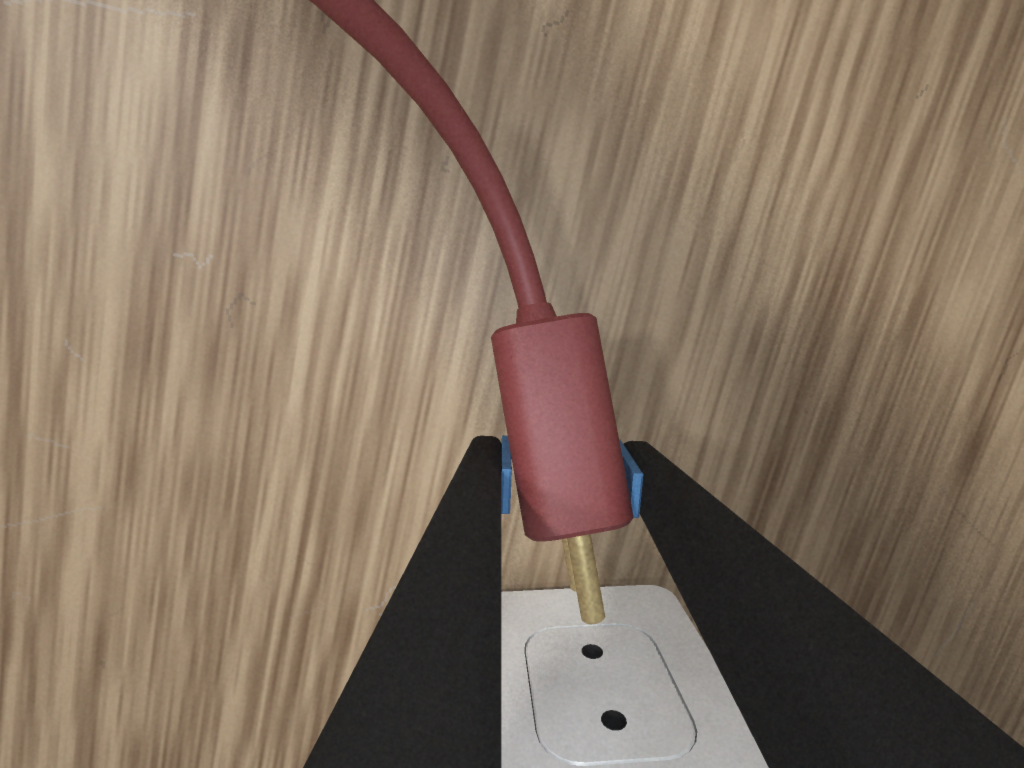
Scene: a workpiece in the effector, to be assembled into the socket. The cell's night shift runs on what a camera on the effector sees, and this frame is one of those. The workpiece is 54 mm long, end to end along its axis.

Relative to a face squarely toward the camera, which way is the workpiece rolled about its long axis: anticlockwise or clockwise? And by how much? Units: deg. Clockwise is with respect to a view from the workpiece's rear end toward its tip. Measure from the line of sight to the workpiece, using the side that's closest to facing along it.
4° anticlockwise

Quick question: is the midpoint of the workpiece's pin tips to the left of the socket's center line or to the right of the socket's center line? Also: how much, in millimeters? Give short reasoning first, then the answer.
Tip at (586, 603), socket at (602, 682)
Gap along the axis ≈ 18.2 mm
Pushed straight in, it lands at (585, 683)
Its miss has a component of 17.2 px to the left
Scale that way ≈ 4.95 px/mm
Offset = 17.2 / 4.95 = 3.5 mm
Final answer: 3.5 mm left

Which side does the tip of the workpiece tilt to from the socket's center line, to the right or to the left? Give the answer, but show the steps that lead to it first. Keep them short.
Tip at (586, 603)
50 mm back along its center line: (542, 356)
If it were straight, that would be at (592, 354)
The difference has a component of 53.6 px to the left
At about 5.22 px/mm, that's 53.6 / 5.22 = 10.3 mm
Its rear end leans asin(10.3 / 50) = 12° that way, so its tip points to the right
Final answer: Right

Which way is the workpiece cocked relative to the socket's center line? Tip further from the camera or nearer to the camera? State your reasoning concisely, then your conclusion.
If it were straight, the workpiece would be seen about 56° from end-on
It's seen about 71° from end-on
Its rear end leans 71 - 56 = 15° further from the camera, so its tip points nearer to the camera
Final answer: Nearer

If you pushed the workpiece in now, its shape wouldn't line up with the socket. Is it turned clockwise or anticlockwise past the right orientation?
It's turned clockwise past it.

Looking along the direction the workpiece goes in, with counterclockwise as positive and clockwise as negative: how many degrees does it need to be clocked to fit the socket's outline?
3°
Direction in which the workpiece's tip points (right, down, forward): [0.17, 0.98, -0.07]
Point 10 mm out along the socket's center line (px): (603, 640)
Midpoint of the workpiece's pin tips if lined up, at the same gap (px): (604, 603)
